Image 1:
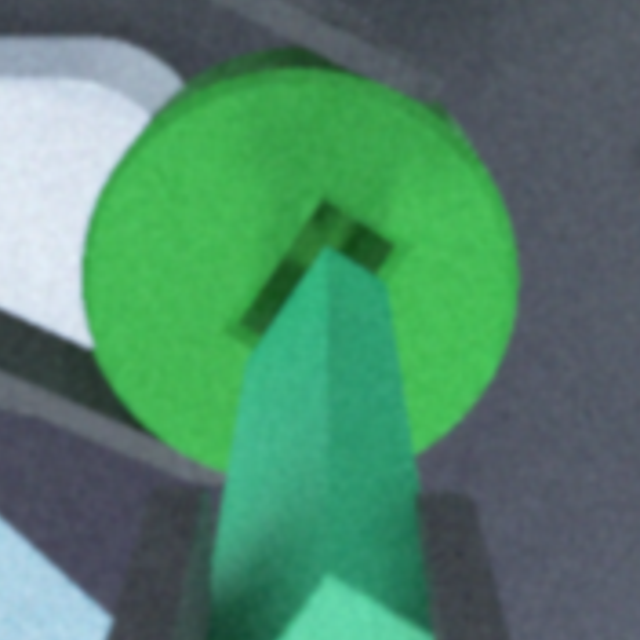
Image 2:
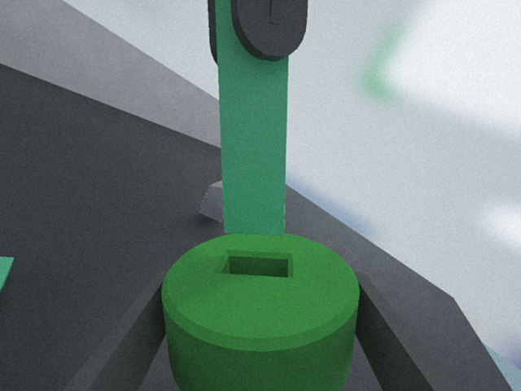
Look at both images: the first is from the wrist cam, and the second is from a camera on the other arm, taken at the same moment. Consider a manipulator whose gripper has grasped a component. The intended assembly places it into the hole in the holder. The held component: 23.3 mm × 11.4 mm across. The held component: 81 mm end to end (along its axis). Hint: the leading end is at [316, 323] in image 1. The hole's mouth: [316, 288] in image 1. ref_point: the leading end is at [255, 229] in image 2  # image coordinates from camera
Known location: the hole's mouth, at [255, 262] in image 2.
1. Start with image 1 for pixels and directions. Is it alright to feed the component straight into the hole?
Yes. It's lined up and straight, so push it straight in.

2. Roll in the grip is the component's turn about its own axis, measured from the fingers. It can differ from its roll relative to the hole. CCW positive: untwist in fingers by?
+32°
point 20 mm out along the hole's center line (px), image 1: [315, 335]
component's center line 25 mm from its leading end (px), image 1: [314, 396]
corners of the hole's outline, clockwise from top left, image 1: [322, 200], [398, 248], [310, 372], [236, 327]
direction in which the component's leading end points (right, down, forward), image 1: [0.00, -0.23, 0.97]
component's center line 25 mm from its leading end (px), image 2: [255, 168]
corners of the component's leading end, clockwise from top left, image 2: [231, 222], [284, 225], [283, 236], [224, 233]
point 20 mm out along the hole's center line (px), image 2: [255, 217]
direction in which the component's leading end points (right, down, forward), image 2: [0.00, 0.97, 0.24]
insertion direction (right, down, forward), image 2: [0.00, 0.97, 0.24]
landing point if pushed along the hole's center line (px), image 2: [255, 262]
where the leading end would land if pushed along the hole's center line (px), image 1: [316, 288]
